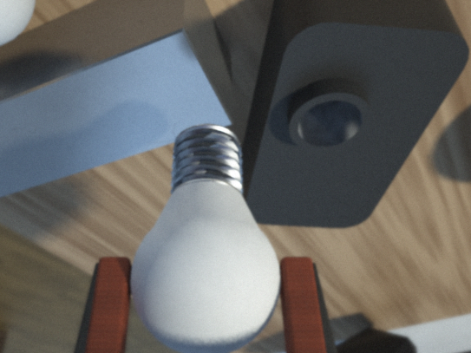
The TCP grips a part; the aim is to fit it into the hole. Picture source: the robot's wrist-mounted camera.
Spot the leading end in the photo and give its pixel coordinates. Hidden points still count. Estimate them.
(207, 145)
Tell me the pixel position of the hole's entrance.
(329, 124)
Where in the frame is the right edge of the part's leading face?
(238, 141)
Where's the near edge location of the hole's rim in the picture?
(330, 100)
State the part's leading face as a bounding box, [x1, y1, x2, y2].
[176, 123, 238, 164]
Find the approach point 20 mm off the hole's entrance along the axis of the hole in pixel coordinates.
(340, 177)
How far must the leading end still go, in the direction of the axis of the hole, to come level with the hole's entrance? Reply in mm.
20 mm
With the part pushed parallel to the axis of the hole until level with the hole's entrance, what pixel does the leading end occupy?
(207, 91)
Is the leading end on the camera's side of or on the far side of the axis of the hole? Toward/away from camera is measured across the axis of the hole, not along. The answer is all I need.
Camera's side
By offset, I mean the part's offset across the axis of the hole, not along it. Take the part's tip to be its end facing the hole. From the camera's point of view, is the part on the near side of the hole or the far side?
The near side.
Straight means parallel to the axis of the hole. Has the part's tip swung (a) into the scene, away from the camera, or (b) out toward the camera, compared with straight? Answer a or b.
b
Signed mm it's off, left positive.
33 mm
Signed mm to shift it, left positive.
-33 mm
